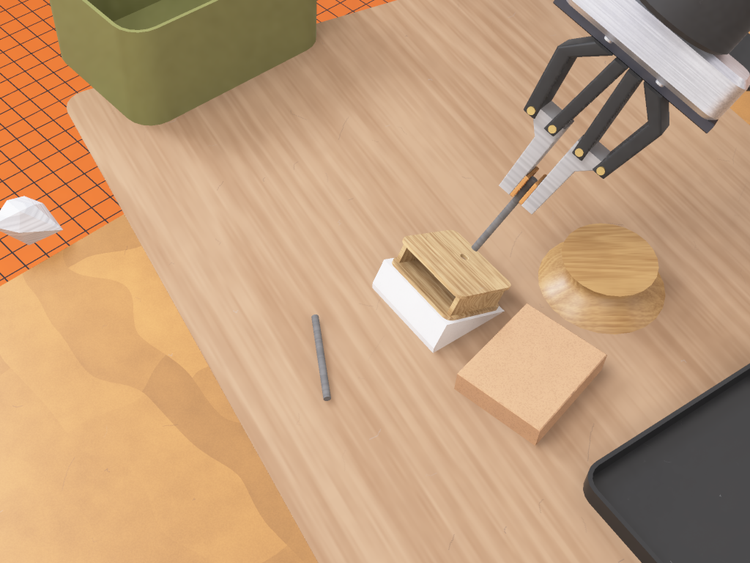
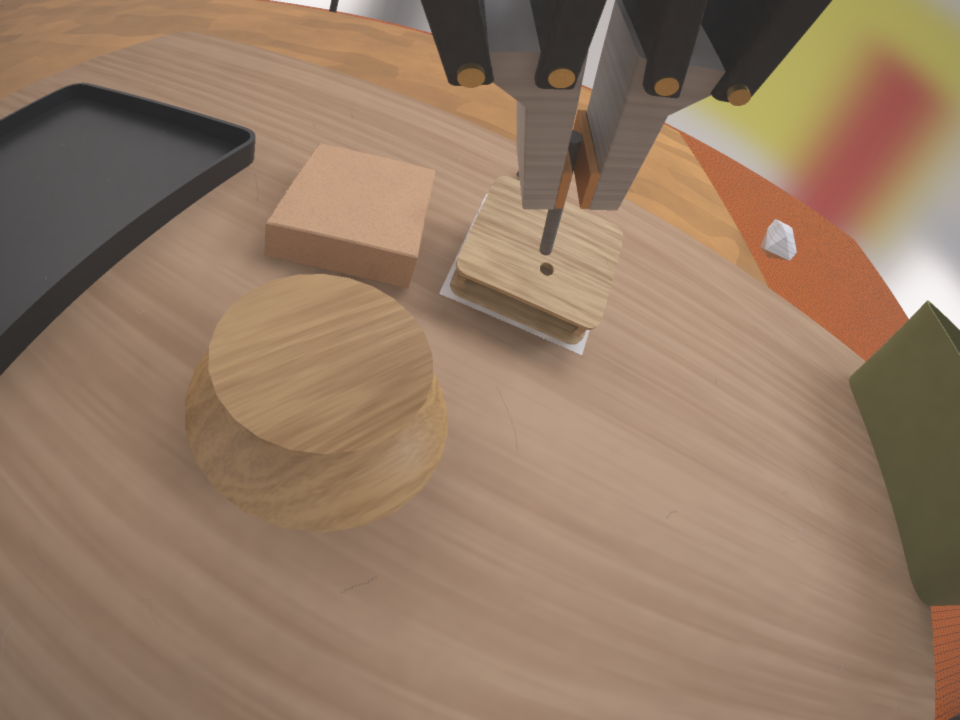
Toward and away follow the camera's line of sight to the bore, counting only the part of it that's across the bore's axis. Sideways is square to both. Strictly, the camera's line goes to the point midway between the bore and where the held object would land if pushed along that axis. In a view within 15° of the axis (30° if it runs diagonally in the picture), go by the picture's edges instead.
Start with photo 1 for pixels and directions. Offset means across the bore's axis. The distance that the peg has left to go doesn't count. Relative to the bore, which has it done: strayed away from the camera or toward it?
toward

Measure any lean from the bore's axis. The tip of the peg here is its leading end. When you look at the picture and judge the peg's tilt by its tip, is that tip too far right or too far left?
The tip is too far left.

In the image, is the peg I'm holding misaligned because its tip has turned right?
No

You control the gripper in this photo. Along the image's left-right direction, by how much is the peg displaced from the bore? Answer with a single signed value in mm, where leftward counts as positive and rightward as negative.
-2.9 mm

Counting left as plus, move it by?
2.9 mm

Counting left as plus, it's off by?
-2.9 mm
